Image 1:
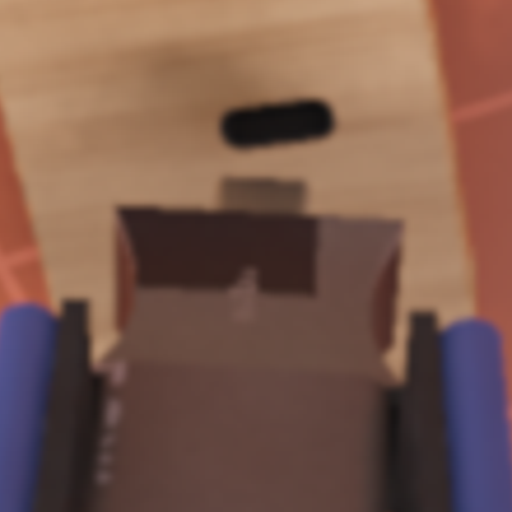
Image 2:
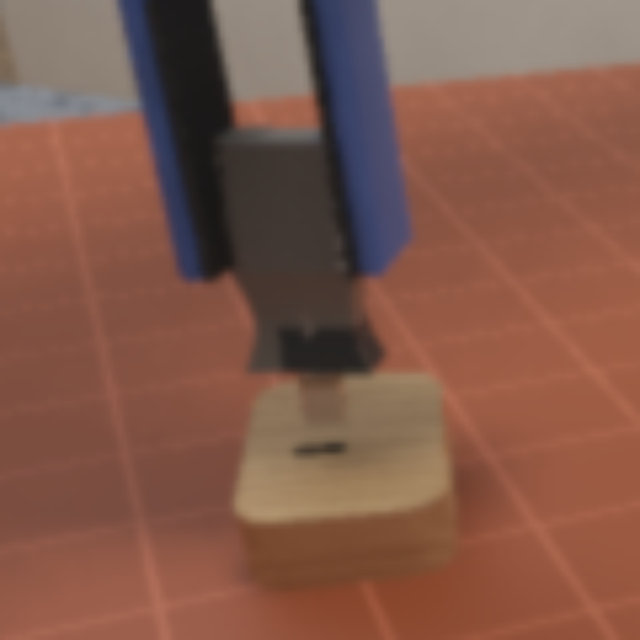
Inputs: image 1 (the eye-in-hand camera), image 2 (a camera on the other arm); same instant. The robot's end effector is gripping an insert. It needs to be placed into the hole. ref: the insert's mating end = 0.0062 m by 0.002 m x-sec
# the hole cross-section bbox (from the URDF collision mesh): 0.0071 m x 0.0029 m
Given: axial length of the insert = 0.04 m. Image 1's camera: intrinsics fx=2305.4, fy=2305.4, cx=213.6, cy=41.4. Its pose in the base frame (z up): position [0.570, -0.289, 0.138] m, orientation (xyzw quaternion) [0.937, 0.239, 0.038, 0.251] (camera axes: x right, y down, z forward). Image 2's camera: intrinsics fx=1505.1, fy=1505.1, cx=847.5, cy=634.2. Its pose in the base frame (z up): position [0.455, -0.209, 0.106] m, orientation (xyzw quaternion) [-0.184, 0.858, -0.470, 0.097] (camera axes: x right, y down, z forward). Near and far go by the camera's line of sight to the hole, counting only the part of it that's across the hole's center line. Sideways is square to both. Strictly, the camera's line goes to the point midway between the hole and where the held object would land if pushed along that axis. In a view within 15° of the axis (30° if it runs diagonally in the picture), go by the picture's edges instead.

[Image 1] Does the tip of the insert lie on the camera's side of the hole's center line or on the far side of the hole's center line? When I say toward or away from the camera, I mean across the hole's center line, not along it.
Far side
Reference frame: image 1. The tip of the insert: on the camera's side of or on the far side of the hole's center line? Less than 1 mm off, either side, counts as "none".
Far side
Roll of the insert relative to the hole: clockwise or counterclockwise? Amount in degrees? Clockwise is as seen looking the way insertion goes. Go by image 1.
11° clockwise
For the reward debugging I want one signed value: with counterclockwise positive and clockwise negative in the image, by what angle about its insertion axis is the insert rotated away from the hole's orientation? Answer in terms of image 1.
-11°
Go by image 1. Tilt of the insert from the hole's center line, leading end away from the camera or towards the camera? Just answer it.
Towards
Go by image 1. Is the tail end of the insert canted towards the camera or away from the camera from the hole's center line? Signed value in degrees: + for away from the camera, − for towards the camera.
5
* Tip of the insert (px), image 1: (263, 189)
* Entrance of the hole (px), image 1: (277, 124)
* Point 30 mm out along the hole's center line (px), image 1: (263, 417)
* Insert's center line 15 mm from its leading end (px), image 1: (251, 345)
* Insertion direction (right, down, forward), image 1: [0.05, -0.49, 0.87]
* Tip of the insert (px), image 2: (326, 420)
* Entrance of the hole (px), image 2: (320, 449)
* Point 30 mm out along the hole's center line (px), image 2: (279, 245)
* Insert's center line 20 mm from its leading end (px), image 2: (305, 284)
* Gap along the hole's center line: 0.0031 m
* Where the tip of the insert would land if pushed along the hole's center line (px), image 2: (330, 440)
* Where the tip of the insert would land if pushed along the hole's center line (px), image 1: (264, 163)
